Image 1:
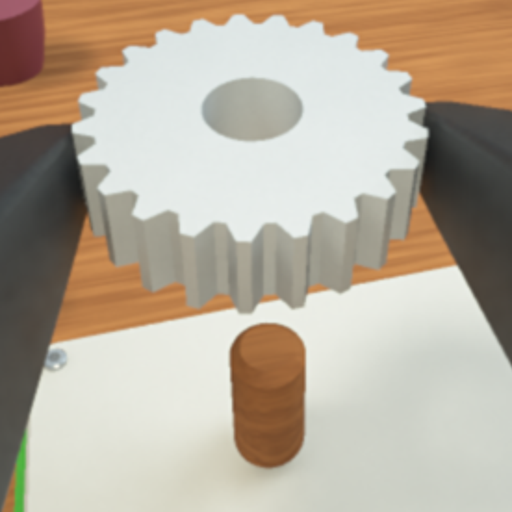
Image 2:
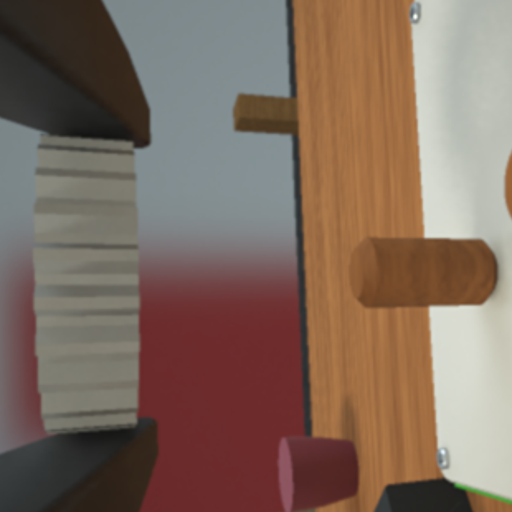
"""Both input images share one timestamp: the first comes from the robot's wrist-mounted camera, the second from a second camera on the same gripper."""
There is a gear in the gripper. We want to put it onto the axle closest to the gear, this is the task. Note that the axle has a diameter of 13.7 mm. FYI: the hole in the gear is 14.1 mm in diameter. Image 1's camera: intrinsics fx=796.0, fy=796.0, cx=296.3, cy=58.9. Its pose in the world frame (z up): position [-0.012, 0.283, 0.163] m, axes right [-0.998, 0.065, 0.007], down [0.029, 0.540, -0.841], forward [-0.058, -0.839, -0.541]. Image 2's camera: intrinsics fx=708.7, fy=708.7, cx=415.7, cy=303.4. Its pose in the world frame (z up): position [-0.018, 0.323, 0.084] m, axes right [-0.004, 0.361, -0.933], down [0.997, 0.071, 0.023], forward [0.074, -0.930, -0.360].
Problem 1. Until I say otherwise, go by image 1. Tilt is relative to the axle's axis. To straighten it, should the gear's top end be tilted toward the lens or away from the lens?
Away from the lens, 3 degrees.
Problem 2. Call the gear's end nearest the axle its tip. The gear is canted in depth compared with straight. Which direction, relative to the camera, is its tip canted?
Away from the camera
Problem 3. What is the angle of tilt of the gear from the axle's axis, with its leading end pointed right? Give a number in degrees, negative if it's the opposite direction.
-1
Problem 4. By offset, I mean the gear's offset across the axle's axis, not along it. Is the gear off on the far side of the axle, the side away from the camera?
No
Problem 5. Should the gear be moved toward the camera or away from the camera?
away from the camera
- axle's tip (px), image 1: (267, 346)
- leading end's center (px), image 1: (253, 176)
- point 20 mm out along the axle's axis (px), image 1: (266, 266)
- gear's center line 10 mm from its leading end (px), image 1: (252, 124)
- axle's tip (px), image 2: (356, 273)
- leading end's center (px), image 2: (132, 284)
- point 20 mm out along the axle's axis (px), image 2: (250, 273)
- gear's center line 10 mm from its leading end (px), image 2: (67, 284)
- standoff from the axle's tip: 39.9 mm
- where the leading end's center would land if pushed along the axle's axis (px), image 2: (357, 281)
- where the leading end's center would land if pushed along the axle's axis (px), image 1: (258, 350)
